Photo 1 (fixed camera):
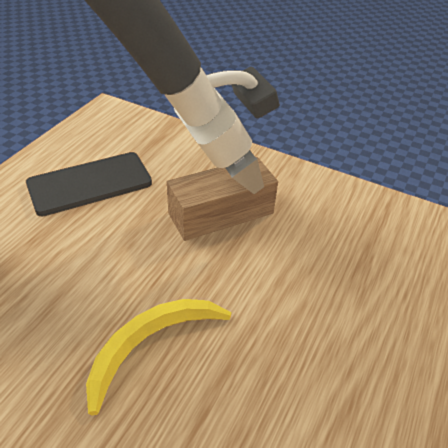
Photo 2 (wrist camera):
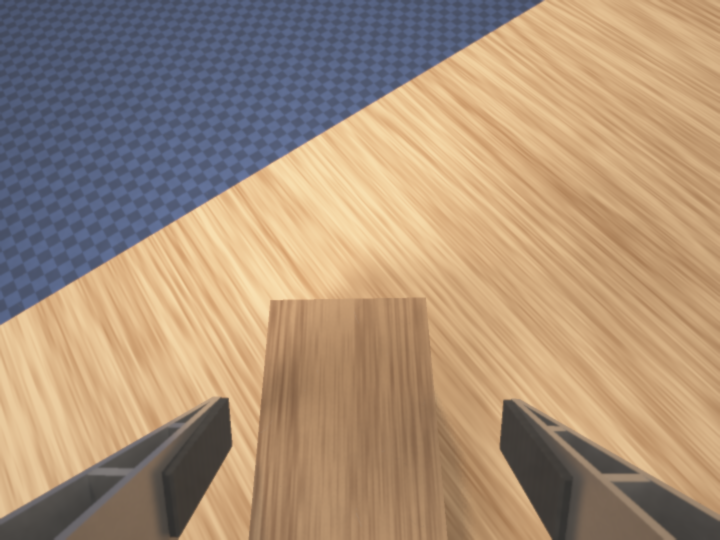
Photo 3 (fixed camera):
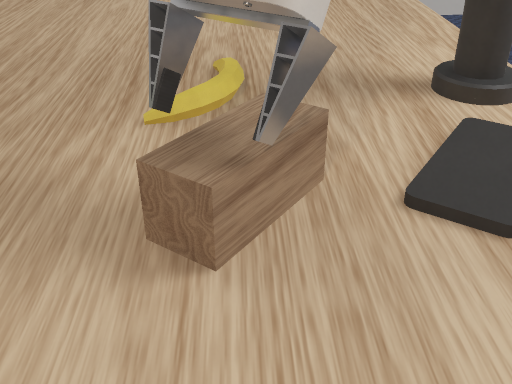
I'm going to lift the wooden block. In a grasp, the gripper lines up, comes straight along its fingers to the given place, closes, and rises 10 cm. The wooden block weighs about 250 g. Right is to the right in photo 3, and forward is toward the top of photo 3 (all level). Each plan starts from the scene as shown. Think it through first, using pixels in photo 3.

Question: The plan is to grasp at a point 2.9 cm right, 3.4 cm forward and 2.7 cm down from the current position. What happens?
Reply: Open fingertips: (213, 128) and (303, 156)
Their height above the table: 4.3 cm
Way in: clear.
The fingers overlap it by 2.1 cm from their tips.
Width at the pads: 5.6 cm
Once gripped, the pads press on it head-on.
Weight: about 250 g
Center of mass: (242, 170)
The pads can hold that.
Answer: It's held firmly, and lifts cleanly.

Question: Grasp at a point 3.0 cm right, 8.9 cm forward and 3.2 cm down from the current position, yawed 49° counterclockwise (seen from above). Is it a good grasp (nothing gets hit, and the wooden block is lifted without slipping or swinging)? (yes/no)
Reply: Open fingertips: (208, 121) and (303, 112)
Their height above the table: 3.8 cm
Way in: clear.
The fingers overlap it by 1.0 cm from their tips.
They meet a corner or a slope.
That's too steep for friction to hold.
Answer: no

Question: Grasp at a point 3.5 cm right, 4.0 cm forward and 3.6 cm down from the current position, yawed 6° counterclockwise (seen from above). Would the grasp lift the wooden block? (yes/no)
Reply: Open fingertips: (219, 138) and (314, 162)
Their height above the table: 3.4 cm
Way in: clear.
The fingers overlap it by 3.1 cm from their tips.
Width at the pads: 5.8 cm
Once gripped, the pads press on it about 5° from head-on.
Weight: about 250 g
Center of mass: (242, 170)
The pads can hold that.
Answer: yes

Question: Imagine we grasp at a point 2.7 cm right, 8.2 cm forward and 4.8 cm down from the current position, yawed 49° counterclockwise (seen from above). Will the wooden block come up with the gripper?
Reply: Open fingertips: (206, 144) and (300, 134)
Their height above the table: 2.2 cm
Way in: clear.
The fingers overlap it by 2.2 cm from their tips.
They meet a corner or a slope.
That's too steep for friction to hold.
Answer: No

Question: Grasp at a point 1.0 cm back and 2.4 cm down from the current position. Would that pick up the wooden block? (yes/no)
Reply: Open fingertips: (163, 151) and (258, 186)
Their height above the table: 4.6 cm
Way in: clear.
The fingers overlap it by 1.7 cm from their tips.
Width at the pads: 5.6 cm
Once gripped, the pads press on it head-on.
Weight: about 250 g
Center of mass: (242, 170)
The pads can hold that.
Answer: yes
